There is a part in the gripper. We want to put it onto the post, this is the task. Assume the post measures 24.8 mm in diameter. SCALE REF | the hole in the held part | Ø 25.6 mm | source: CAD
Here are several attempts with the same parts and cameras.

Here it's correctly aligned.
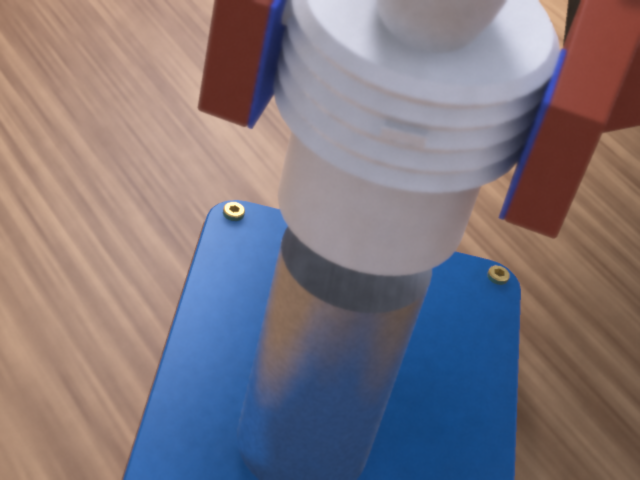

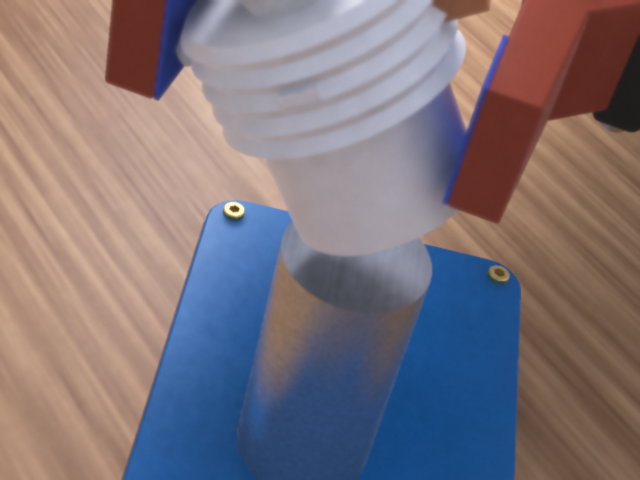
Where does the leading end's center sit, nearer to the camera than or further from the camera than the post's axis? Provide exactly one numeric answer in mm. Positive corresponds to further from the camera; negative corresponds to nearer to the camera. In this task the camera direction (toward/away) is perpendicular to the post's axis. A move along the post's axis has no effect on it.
-0.3
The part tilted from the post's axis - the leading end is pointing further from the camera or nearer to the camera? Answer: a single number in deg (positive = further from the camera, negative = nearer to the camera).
-3
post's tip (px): [357, 256]
